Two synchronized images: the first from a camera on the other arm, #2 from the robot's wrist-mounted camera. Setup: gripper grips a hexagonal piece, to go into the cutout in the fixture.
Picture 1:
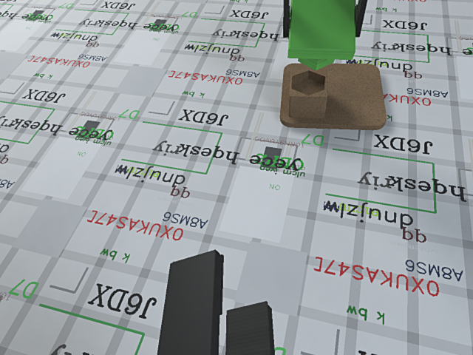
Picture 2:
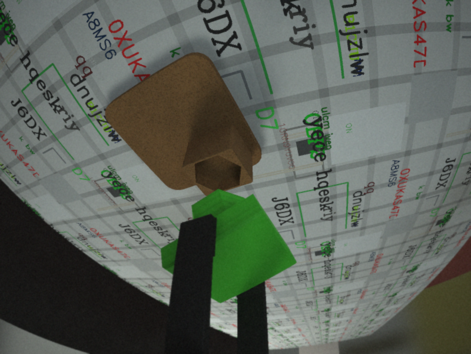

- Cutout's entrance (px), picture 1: [308, 82]
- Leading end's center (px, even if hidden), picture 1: [315, 53]
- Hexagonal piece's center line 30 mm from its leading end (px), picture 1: [321, 28]
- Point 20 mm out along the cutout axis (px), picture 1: [310, 63]
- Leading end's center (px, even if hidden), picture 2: [218, 211]
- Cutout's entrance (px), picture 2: [217, 174]
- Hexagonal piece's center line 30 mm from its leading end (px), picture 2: [232, 254]
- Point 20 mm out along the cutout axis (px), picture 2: [215, 199]
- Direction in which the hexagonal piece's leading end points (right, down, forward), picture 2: [-0.27, -0.54, 0.80]
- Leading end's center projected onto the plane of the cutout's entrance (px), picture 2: [222, 168]
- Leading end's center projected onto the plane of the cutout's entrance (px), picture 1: [312, 86]
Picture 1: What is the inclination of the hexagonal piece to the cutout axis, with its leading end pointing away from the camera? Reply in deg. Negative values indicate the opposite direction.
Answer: 20
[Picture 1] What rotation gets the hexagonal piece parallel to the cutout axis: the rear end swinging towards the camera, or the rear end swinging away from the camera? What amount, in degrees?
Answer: Away, 20°
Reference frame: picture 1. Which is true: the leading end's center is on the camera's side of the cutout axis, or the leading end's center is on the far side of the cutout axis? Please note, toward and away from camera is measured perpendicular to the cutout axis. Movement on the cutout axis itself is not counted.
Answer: Camera's side
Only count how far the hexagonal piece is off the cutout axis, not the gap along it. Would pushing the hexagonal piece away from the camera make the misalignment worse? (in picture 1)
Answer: No
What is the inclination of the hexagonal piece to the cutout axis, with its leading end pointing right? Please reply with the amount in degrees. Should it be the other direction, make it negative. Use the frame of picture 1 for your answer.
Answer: -3
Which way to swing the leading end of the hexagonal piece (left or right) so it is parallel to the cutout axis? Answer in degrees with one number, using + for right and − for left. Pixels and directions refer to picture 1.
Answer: 3
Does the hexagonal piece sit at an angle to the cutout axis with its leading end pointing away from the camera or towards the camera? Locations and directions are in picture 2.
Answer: Away
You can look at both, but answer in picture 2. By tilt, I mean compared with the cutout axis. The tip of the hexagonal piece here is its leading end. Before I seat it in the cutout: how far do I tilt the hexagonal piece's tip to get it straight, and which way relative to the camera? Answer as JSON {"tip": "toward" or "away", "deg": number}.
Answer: {"tip": "toward", "deg": 13}
